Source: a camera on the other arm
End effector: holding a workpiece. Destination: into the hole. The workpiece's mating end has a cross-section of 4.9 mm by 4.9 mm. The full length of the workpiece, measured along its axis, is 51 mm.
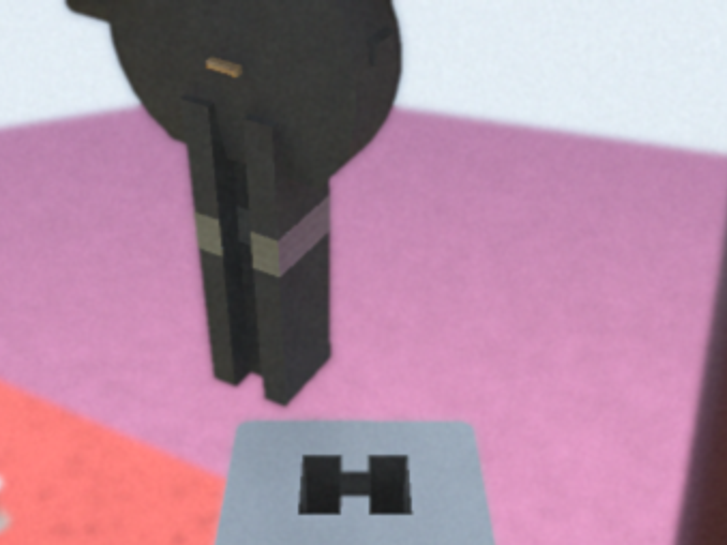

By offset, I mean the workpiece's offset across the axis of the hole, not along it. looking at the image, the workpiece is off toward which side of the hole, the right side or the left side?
the left side
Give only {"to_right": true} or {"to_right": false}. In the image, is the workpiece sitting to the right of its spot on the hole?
{"to_right": false}
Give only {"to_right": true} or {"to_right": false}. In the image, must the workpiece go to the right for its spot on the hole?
{"to_right": true}
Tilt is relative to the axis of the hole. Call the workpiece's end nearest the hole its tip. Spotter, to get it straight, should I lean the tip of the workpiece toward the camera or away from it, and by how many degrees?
Toward the camera, 14°
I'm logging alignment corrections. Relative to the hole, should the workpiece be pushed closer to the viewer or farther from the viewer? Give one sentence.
It should be pushed closer to the viewer.
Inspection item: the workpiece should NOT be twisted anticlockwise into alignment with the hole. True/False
False
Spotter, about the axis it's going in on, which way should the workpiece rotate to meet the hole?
Counterclockwise
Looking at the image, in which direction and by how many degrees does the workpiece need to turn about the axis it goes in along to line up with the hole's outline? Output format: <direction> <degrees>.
counterclockwise 30
